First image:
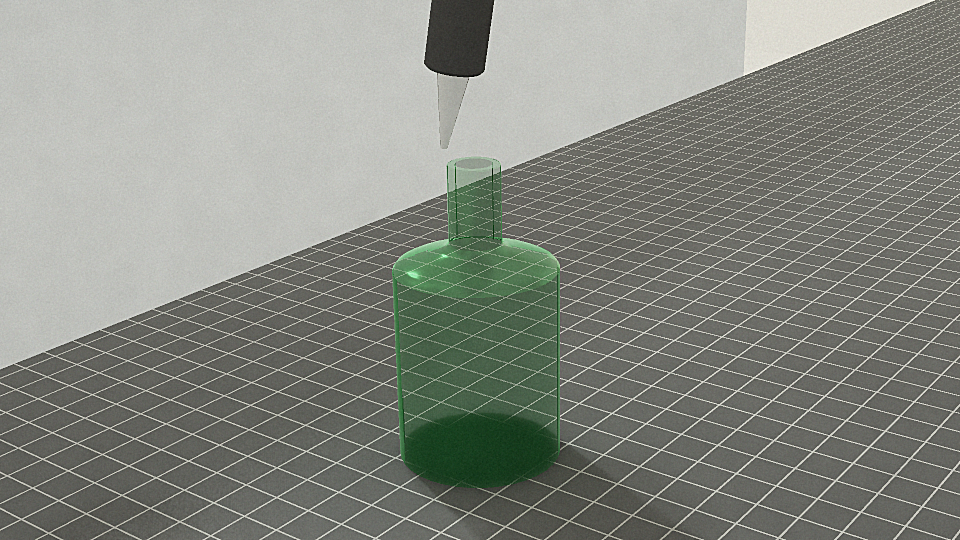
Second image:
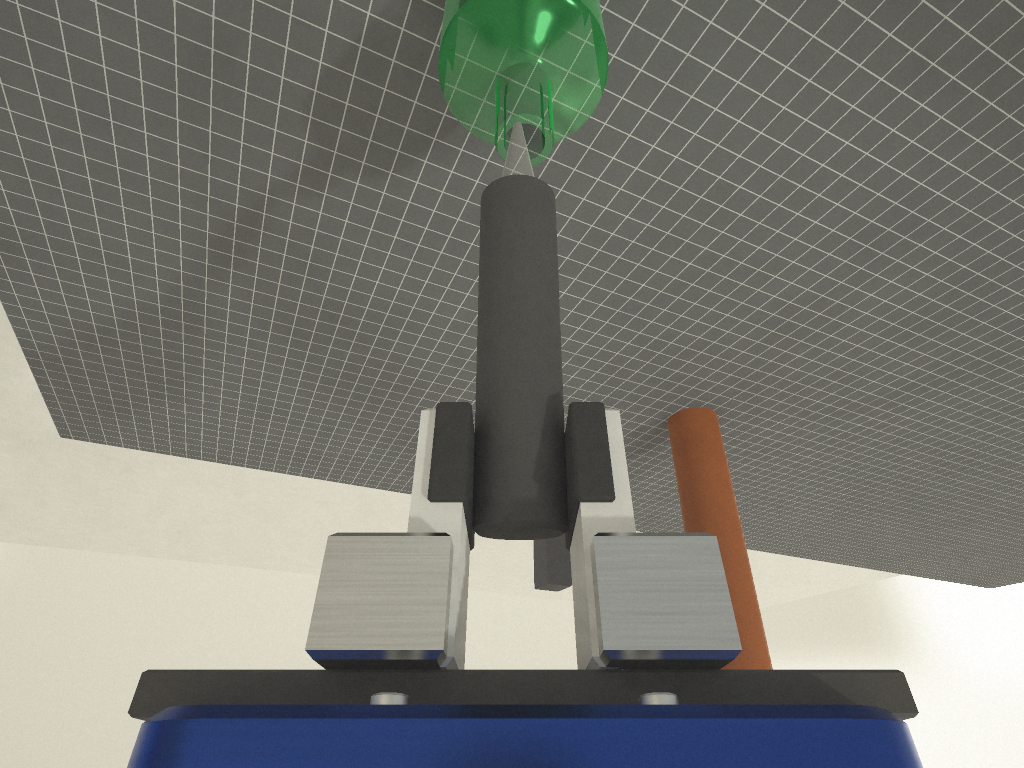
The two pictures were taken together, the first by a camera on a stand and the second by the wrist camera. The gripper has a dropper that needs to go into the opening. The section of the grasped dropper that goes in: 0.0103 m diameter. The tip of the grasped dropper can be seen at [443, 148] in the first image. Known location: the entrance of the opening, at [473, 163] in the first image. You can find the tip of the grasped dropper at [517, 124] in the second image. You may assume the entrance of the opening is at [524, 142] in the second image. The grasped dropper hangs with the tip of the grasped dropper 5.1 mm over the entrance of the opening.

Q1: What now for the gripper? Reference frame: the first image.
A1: Tilt the dropper's tail end 9° to the left and 2° away from the viewer, pivoting on its leading end. Move the dropper 8.9 mm to the right. Then guide it straight in.
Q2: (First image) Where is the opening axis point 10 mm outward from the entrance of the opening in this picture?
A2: [472, 131]
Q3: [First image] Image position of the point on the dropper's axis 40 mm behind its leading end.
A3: [460, 16]
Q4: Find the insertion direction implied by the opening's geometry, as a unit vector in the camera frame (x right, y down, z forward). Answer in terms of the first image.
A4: [0.02, 0.94, 0.35]
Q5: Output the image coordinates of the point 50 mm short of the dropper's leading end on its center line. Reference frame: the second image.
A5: [518, 289]
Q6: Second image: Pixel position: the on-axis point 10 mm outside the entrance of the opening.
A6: [524, 165]
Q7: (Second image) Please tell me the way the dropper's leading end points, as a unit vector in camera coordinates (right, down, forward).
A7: [0.00, -0.92, 0.39]
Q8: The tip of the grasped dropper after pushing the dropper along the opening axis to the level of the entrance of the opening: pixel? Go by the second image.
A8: [517, 113]
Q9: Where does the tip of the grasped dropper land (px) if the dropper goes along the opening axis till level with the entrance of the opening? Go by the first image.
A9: [444, 164]
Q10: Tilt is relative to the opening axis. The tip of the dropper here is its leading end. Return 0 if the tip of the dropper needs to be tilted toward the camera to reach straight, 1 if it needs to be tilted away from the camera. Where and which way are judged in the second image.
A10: 1
